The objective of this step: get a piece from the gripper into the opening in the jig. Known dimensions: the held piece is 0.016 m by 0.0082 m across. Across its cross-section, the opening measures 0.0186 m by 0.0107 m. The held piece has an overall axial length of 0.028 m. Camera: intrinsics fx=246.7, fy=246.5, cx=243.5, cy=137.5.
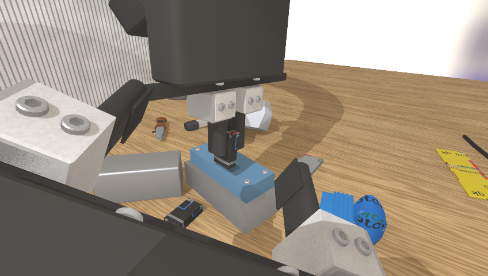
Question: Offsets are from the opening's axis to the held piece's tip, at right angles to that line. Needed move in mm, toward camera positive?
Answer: -14.7 mm

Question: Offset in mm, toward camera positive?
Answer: 14.7 mm

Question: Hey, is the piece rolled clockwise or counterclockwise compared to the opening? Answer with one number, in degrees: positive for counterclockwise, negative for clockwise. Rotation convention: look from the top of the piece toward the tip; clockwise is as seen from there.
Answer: 6

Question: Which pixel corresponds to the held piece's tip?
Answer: x=224, y=164

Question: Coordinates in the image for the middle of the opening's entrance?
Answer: x=229, y=165

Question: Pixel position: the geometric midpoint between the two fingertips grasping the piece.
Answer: x=226, y=149

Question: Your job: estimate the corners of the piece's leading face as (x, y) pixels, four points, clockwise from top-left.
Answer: x=214, y=161, x=221, y=159, x=234, y=166, x=228, y=169

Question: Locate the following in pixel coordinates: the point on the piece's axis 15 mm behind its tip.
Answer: x=226, y=146

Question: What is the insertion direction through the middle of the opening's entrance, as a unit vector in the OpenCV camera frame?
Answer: [-0.01, 0.90, 0.44]

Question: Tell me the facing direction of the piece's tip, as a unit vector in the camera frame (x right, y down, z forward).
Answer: [-0.11, 0.92, 0.37]

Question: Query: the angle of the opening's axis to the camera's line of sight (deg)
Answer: 57

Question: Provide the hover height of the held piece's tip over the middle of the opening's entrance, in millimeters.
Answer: 10.6

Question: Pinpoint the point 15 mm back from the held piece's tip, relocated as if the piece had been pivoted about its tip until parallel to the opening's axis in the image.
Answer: x=224, y=146

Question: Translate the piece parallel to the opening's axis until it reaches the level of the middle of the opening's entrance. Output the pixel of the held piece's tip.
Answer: x=224, y=175

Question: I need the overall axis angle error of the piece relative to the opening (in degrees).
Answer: 7
